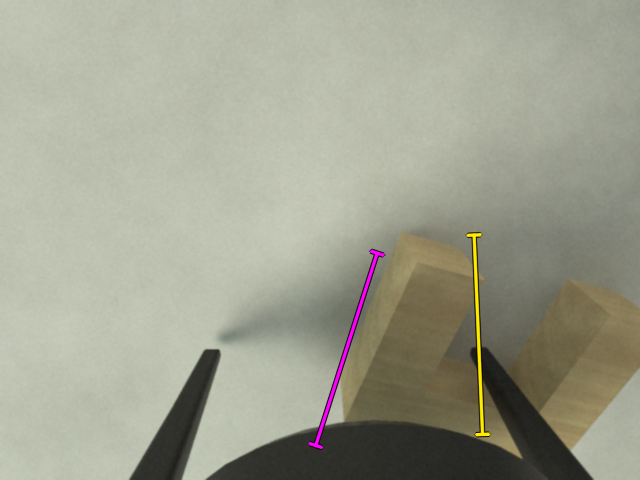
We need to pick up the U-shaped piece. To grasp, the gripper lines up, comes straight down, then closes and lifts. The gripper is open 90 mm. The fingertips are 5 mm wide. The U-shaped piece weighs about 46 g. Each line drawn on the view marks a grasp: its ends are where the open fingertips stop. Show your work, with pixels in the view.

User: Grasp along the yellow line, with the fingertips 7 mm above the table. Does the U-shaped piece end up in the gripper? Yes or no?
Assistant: Open fingertips: (474, 235) and (482, 434)
Way in: clear.
The fingers overlap it by 14 mm from their tips.
Width at the pads: 75 mm
Once gripped, the pads press on it about 15° from head-on.
Weight: about 46 g
Center of mass: (476, 368), 19 mm horizontally from the middle of where it's gripped
The pads can hold that.
Answer: Yes
